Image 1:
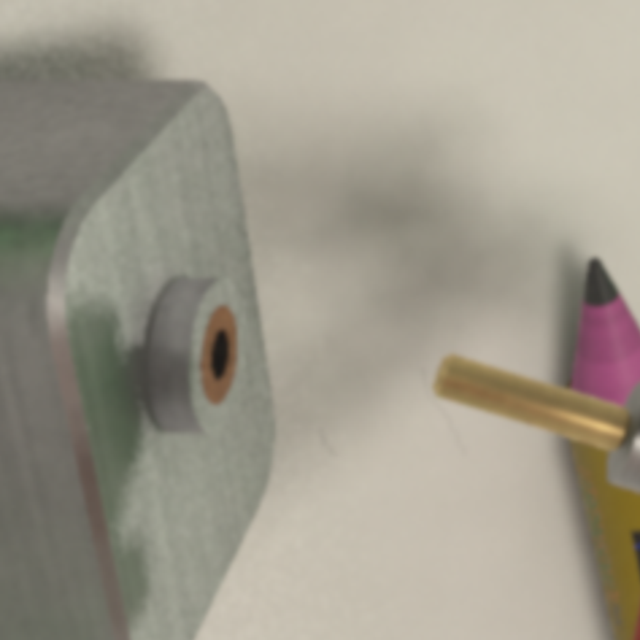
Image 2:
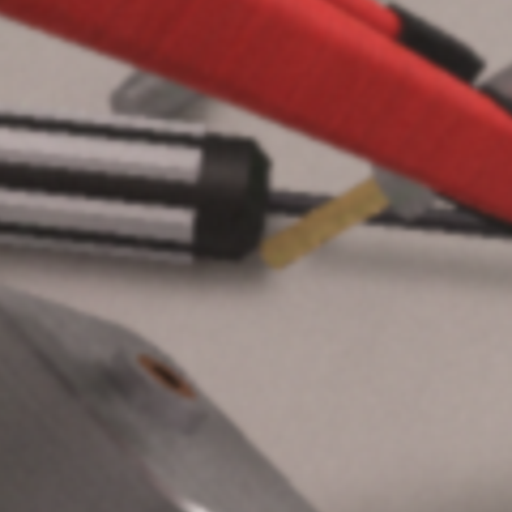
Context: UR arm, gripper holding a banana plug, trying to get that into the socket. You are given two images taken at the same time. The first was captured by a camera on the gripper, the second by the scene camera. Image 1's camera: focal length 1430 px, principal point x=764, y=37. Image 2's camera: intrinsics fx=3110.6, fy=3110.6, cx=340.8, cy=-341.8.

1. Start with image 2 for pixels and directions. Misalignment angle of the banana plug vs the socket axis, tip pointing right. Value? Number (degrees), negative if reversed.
-22
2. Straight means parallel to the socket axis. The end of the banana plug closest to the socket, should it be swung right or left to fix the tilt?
It should be swung right.
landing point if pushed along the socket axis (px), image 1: x=223, y=373
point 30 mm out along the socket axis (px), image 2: x=309, y=173
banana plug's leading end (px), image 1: x=437, y=373
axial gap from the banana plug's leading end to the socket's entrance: 19 mm
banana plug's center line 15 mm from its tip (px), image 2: x=370, y=196
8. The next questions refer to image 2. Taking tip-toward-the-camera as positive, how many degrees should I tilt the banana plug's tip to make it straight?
11 degrees
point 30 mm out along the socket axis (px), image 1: x=559, y=354
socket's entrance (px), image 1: x=219, y=354
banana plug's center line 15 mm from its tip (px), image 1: x=595, y=421
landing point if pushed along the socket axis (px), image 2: x=176, y=387
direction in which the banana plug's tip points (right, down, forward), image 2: [-0.81, 0.53, 0.23]
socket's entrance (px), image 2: x=166, y=376
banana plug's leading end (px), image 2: x=268, y=258
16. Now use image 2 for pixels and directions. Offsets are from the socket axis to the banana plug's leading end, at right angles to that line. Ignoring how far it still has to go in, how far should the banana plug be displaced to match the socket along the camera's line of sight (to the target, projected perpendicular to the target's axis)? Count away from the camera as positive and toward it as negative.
+1 mm
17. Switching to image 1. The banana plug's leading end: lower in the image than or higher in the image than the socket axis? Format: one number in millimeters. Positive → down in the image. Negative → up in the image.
2
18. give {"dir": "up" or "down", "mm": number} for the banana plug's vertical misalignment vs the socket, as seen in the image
{"dir": "down", "mm": 2}
